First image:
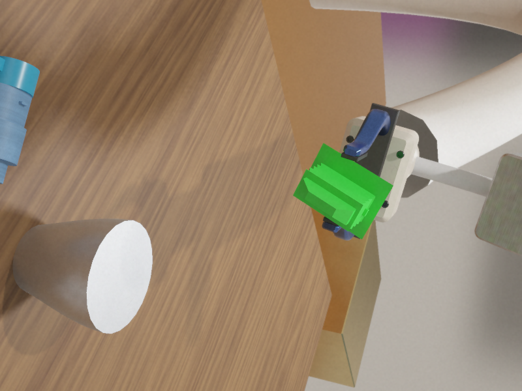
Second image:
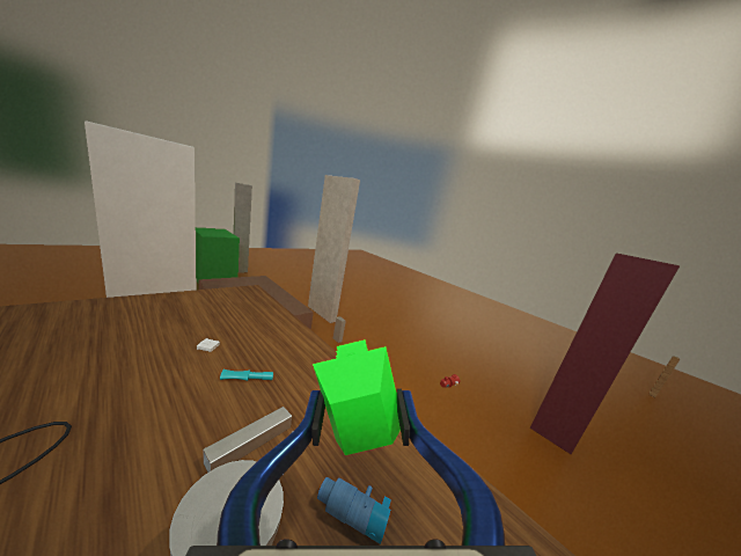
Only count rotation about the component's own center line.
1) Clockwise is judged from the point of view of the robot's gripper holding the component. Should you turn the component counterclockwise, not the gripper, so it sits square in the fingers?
no
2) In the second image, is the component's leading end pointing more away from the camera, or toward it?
away
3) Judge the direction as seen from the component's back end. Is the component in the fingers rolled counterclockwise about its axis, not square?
yes
